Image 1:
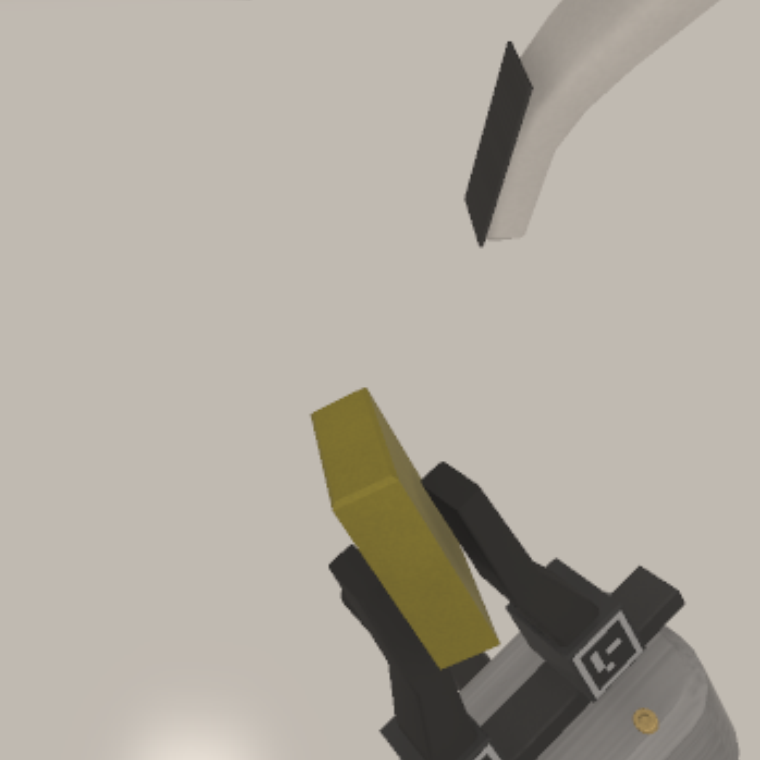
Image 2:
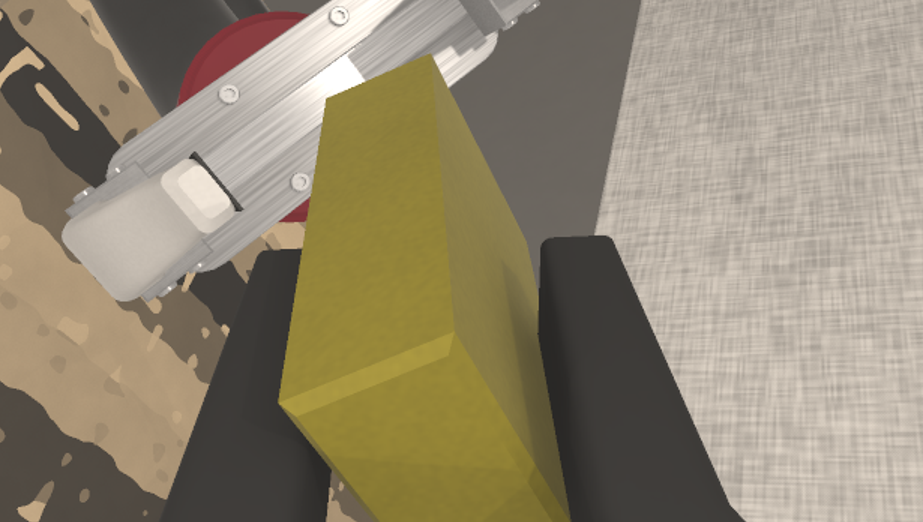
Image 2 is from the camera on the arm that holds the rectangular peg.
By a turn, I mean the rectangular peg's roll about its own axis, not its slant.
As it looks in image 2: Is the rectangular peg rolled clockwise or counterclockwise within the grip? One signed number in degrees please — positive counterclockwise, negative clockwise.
23.3

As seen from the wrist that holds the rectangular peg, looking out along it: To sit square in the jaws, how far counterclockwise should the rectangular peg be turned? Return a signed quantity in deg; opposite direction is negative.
-23.3

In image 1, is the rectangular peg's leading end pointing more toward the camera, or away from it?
toward
